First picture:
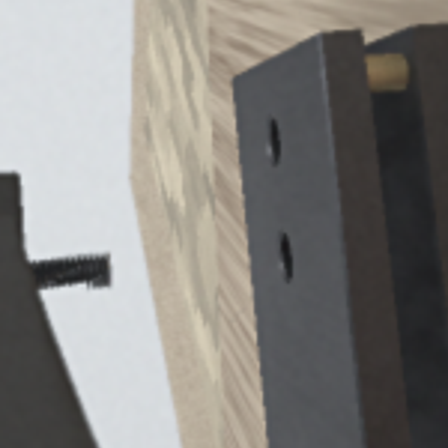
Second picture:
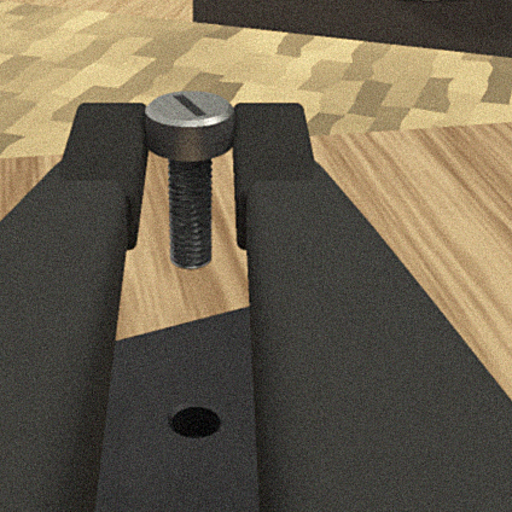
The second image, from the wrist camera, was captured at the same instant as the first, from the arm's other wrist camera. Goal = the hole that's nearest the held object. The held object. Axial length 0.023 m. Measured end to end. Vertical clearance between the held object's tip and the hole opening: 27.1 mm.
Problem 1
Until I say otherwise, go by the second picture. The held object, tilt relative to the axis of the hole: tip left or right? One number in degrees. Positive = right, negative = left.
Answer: 0
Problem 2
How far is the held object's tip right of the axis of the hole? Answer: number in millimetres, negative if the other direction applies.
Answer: -0.5
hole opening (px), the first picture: [284, 256]
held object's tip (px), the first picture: [110, 269]
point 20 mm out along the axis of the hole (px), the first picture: [156, 264]
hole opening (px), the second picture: [195, 419]
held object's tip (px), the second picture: [190, 259]
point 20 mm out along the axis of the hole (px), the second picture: [194, 304]
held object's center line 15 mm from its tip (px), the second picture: [190, 160]
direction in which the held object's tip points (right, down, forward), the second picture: [0.00, 0.91, 0.41]
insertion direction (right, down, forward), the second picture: [0.00, 0.91, 0.42]
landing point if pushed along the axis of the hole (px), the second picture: [192, 418]
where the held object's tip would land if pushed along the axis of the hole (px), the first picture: [283, 258]
